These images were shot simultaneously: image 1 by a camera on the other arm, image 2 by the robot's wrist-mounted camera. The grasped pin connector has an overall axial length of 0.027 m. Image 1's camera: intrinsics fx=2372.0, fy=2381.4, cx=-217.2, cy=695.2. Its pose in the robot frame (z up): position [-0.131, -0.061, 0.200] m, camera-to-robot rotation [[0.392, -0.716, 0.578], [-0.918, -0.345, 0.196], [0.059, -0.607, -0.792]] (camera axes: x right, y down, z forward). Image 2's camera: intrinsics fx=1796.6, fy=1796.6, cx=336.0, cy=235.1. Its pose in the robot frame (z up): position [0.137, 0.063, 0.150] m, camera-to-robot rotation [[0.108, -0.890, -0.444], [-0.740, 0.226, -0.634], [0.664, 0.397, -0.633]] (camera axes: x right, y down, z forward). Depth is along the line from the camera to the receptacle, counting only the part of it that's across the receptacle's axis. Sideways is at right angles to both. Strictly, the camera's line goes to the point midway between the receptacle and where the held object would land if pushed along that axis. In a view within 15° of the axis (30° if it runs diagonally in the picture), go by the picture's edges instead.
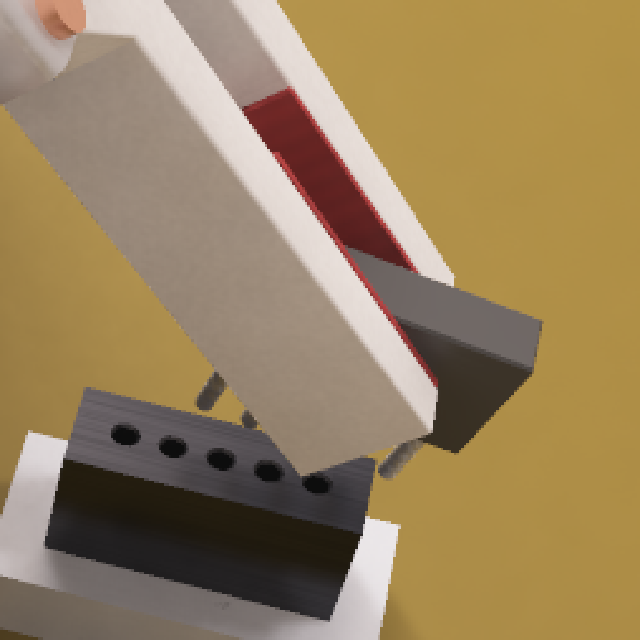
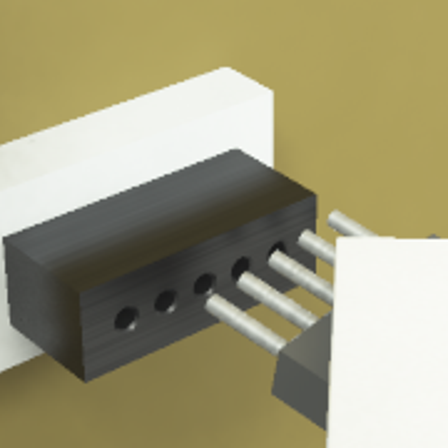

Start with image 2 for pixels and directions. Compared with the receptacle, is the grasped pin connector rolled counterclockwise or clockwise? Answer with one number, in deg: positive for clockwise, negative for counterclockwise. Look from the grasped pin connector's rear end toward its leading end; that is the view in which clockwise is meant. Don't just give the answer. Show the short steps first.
Across its leading end, its midline runs from (205, 306) to (337, 214)
Matched to the receptacle, that would run from (205, 305) to (337, 215)
So it's rolled about 1° counterclockwise
Final answer: -1
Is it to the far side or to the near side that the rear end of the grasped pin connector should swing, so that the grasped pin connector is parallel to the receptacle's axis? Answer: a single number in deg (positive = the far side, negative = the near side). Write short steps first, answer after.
If it were straight, the grasped pin connector would be seen about 49° from end-on
It's seen about 66° from end-on
Its rear end leans 66 - 49 = 17° to the far side, so its leading end points to the near side
Final answer: -17
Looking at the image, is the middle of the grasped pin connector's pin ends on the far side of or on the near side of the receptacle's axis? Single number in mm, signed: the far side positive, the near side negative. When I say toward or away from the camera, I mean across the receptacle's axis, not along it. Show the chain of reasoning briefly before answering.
Image 2: leading end at (274, 258), receptacle at (204, 285)
Image 1: leading end at (295, 436), receptacle at (221, 458)
Let g be the gap along the axis, d the offset away from image 2's camera, and s the offset downward in image 2
s ≈ -6.4 mm
In image 2 it looks 4.5 mm out along the axis: 0.74 g + 0.67 d + 0.02 s = 4.5
In image 1 it looks 4.2 mm out along the axis: 0.71 g - 0.48 d - 0.51 s = 4.2
Solving: g = 3.4 mm, d = 3.1 mm
Final answer: +3.1
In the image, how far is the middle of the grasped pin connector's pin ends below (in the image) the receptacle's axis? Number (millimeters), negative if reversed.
-6.4
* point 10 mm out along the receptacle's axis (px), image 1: (241, 390)
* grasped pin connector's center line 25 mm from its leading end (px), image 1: (398, 307)
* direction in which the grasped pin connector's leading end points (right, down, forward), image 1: [-0.19, 0.38, 0.90]
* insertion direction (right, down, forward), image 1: [-0.06, 0.61, 0.79]
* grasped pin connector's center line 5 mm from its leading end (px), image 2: (310, 282)
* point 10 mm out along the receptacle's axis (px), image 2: (265, 326)
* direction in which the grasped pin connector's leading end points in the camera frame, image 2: [-0.78, -0.49, 0.39]
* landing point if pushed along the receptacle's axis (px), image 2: (253, 246)
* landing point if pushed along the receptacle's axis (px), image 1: (288, 459)
